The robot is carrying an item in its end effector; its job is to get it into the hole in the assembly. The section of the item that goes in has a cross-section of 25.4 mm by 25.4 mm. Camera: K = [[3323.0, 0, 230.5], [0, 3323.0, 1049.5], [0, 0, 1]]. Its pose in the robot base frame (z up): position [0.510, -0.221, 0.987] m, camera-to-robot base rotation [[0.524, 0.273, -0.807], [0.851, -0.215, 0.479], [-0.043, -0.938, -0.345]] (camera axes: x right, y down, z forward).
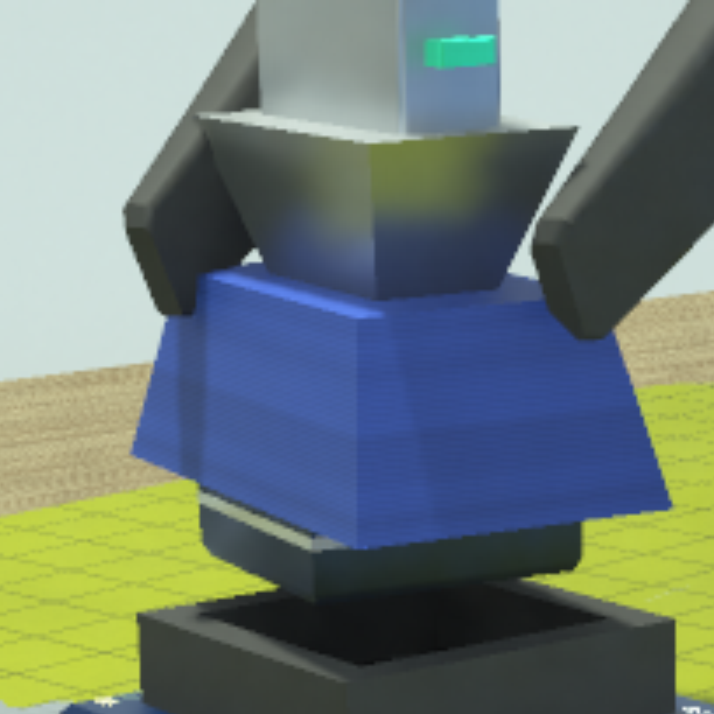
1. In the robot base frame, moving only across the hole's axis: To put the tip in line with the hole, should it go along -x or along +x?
+x

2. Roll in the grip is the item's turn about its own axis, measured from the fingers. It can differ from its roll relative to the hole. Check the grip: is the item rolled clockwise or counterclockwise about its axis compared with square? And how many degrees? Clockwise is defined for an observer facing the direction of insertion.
Clockwise, 32 degrees

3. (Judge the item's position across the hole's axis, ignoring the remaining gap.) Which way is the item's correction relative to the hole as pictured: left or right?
Right

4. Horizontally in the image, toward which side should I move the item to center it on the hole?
The right.

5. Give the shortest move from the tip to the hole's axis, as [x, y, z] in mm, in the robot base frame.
[1.9, 0.0, 0.0]

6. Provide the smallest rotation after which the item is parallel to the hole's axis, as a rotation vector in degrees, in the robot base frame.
[0, 0, 0]

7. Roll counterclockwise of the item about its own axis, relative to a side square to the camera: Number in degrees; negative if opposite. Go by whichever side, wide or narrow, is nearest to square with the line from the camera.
+25

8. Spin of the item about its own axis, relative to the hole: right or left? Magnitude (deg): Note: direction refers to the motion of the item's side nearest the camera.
Left, 9 degrees

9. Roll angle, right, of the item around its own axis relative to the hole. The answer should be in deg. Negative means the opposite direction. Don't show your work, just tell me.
-9

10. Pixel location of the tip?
[388, 563]

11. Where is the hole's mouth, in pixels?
[401, 616]

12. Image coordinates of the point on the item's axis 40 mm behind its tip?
[375, 94]

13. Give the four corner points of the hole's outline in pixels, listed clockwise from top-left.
[196, 613], [438, 570], [612, 618], [360, 666]

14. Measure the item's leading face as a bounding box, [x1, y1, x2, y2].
[210, 524, 573, 605]

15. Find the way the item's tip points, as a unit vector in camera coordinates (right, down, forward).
[0.04, 0.94, 0.35]

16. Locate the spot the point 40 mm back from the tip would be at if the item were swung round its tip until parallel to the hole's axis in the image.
[375, 94]

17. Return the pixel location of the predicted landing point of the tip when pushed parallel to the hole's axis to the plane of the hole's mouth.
[389, 612]

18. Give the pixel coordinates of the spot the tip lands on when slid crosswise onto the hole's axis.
[400, 566]
